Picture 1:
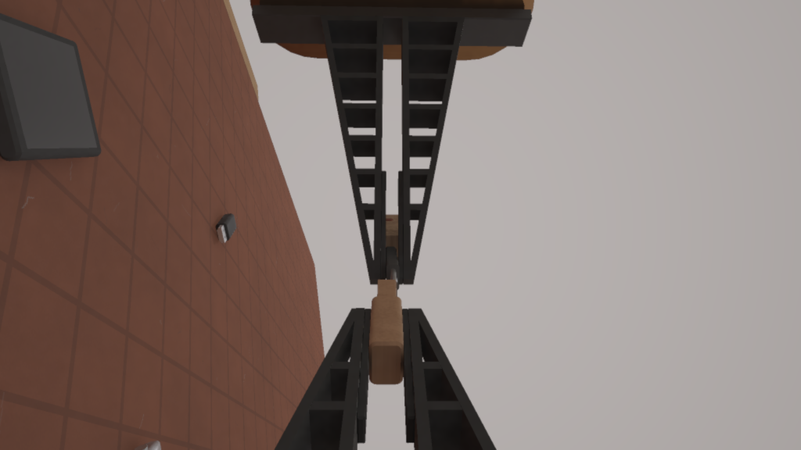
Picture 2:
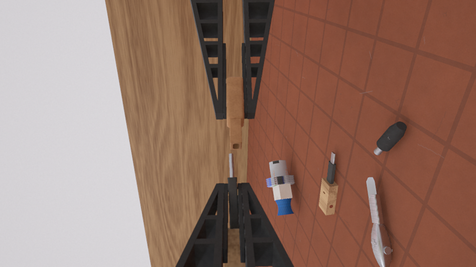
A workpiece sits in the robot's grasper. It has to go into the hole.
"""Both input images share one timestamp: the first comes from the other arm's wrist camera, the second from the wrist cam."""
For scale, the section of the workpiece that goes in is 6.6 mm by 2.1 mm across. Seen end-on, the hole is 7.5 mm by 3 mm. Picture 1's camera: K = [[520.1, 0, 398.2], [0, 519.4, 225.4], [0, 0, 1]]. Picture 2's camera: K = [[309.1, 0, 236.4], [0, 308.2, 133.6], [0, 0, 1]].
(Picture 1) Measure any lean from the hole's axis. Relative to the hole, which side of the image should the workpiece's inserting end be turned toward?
Left
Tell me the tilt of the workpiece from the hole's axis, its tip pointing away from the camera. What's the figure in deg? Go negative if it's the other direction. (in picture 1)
-8
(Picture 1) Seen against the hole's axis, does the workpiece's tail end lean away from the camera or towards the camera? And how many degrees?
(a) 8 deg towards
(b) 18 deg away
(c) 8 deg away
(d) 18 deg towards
c
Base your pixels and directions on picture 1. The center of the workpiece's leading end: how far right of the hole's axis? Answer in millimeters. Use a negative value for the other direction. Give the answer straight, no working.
2.4
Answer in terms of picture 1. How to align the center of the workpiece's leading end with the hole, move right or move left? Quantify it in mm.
2.4 mm left
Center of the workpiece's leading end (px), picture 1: (394, 289)
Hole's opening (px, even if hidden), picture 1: (386, 293)
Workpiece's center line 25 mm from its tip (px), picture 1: (391, 264)
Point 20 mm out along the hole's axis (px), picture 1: (386, 264)
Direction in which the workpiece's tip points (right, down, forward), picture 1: [0.05, 0.25, -0.97]
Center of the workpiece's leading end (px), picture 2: (231, 154)
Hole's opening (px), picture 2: (235, 146)
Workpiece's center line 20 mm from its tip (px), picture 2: (233, 197)
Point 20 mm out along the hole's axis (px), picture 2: (236, 187)
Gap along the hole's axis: 3.8 mm
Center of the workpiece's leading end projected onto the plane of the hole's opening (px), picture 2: (230, 147)
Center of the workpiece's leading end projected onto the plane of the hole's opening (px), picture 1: (394, 295)
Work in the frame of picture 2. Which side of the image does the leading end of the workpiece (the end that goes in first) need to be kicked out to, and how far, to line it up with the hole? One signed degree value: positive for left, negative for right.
-2°
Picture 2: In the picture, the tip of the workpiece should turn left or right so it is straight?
right
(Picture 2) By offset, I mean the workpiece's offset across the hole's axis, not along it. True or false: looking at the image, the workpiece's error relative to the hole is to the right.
False
